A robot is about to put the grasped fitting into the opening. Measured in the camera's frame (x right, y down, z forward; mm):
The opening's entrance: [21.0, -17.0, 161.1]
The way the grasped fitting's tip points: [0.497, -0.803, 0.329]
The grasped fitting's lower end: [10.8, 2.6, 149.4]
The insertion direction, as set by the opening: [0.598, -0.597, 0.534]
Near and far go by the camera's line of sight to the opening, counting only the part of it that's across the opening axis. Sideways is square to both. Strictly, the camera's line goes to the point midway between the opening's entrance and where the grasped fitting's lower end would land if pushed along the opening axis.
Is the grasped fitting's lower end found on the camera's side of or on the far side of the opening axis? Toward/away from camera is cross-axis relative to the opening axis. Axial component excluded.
Far side
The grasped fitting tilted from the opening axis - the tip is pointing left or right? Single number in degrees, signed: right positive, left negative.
-11.9
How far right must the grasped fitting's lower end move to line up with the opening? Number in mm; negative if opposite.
-7
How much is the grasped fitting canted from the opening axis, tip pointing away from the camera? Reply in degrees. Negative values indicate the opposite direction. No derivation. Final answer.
-13.2
